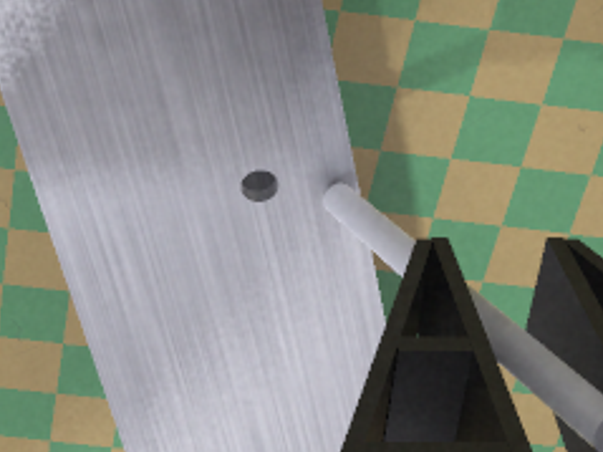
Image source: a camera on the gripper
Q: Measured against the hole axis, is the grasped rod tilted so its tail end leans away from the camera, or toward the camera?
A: Toward
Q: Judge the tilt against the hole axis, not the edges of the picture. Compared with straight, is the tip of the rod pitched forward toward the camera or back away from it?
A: The tip is pitched back away from the camera.
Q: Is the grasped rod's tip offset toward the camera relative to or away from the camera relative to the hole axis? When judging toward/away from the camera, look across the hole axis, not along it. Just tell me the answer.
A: Away
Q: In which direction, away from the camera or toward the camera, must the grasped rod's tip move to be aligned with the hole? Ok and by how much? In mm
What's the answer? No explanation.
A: Toward, 3.4 mm
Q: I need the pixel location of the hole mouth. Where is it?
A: [259, 186]
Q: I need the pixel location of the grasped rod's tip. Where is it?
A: [338, 198]
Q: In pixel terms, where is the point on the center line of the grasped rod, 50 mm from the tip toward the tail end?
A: [563, 390]
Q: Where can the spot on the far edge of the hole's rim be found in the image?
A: [263, 201]
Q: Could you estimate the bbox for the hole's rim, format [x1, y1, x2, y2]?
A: [240, 170, 278, 201]
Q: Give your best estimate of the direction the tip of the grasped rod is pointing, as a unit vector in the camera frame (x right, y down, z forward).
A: [-0.29, -0.28, 0.91]
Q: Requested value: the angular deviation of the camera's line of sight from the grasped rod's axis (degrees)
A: 35°
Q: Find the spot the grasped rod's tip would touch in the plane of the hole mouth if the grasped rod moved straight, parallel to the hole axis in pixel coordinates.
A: [336, 191]
